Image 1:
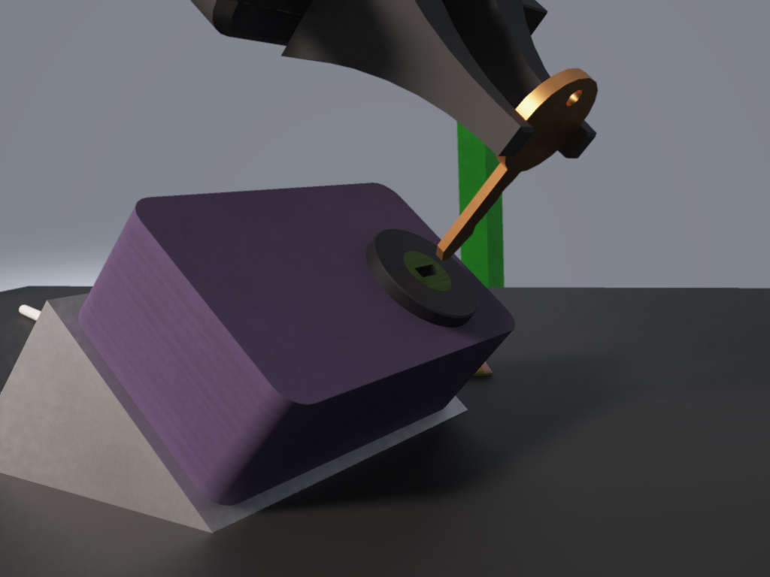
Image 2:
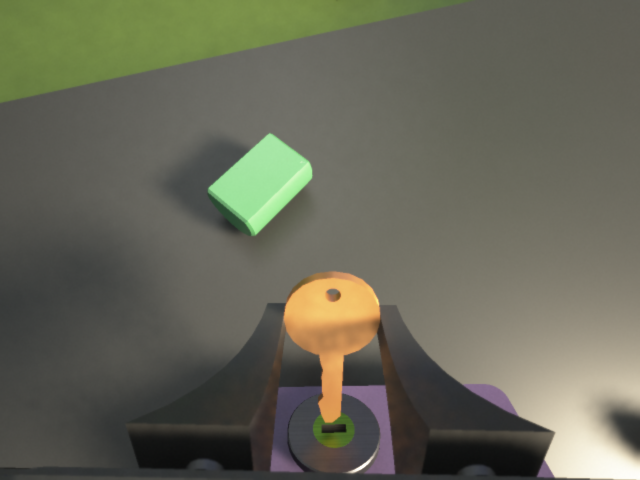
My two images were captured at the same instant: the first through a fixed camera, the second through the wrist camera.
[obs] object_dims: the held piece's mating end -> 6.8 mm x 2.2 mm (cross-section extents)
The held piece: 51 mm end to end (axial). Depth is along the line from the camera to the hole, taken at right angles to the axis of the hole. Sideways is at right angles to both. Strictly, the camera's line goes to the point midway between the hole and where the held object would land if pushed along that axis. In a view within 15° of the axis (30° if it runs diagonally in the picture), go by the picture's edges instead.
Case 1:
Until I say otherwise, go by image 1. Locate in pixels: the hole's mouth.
(427, 270)
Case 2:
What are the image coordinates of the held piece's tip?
(441, 257)
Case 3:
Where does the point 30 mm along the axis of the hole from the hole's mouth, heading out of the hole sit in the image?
(505, 169)
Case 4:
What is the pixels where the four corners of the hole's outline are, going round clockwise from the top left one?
(414, 268), (432, 264), (440, 273), (422, 277)
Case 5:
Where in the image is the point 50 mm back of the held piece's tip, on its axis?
(581, 77)
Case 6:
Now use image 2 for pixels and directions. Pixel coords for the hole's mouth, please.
(333, 428)
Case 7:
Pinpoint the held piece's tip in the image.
(328, 419)
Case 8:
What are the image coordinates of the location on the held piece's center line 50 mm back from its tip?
(333, 278)
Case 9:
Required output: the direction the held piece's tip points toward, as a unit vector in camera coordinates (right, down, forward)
[-0.01, 0.90, 0.44]
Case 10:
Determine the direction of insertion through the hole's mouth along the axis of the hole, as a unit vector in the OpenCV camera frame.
[-0.01, 0.90, 0.44]
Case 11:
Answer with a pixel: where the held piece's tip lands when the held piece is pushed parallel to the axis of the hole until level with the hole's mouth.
(328, 428)
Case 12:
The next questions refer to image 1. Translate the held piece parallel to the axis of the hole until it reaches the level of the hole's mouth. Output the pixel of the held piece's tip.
(431, 270)
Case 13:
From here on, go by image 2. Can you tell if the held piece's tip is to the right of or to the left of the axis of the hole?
Left
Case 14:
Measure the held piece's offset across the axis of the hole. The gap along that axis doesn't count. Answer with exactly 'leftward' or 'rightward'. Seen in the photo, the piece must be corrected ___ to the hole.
rightward
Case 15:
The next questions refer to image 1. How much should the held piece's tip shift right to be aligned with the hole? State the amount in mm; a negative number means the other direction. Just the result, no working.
-0.6
